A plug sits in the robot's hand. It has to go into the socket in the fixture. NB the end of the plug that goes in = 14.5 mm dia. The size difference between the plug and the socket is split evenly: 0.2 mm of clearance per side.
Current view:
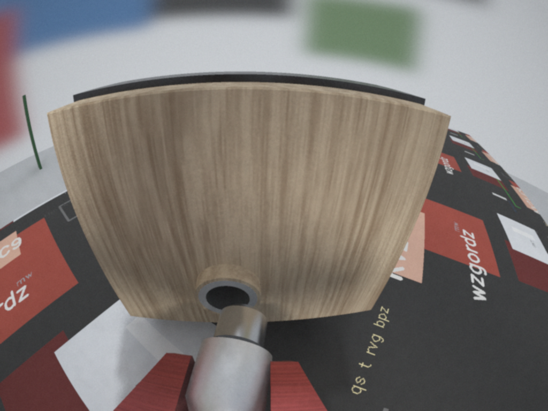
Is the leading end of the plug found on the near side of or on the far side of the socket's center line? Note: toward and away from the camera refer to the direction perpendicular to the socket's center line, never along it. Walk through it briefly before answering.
Tip at (245, 312), socket at (227, 299)
Gap along the axis ≈ 7.5 mm
Pushed straight in, it lands at (244, 293)
Its miss has a component of 6.0 px to the near side
Scale that way ≈ 1.71 px/mm
Offset = 6.0 / 1.71 = 3.5 mm
So: Near side
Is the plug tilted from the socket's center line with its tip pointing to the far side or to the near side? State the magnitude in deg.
Near side, 1 degree
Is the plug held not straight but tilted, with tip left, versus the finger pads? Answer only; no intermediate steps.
No
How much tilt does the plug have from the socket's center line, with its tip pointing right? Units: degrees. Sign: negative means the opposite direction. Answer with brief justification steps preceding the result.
Tip at (245, 312)
30 mm back along its center line: (224, 406)
If it were straight, that would be at (249, 408)
The difference has a component of 24.3 px left
At about 4.08 px/mm, that's 24.3 / 4.08 = 6.0 mm
Its tail end leans asin(6.0 / 30) = 12° that way, so its tip points right
So: 12
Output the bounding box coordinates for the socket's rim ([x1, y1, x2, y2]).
[205, 285, 249, 310]
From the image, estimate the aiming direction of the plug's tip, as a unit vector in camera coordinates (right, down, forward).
[0.11, -0.54, 0.83]
